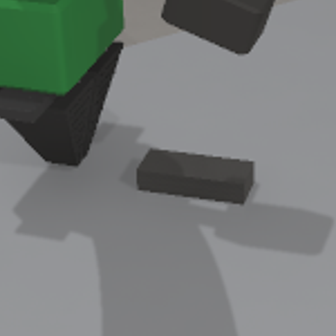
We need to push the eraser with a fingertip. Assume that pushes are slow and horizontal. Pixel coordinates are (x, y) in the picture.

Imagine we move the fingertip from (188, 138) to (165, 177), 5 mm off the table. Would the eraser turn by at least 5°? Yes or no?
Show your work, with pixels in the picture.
In the picture, it goes mostly down.
The center of mass is at (195, 175).
The push's line passes left of the center of mass.
Pushing down, left of the center of mass, turns it counterclockwise.
Answer: Yes
